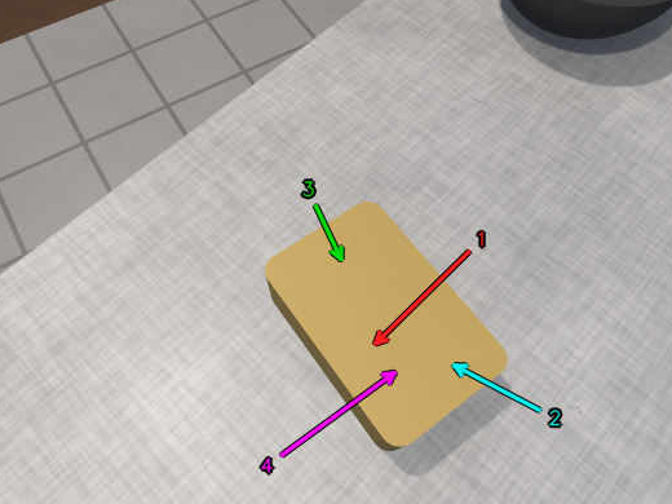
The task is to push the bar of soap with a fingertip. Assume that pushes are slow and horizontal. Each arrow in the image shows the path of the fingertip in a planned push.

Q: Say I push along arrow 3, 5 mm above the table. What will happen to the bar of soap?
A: It slides along with almost no turn.

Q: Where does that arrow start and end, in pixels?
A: From (315, 205) to (341, 258)
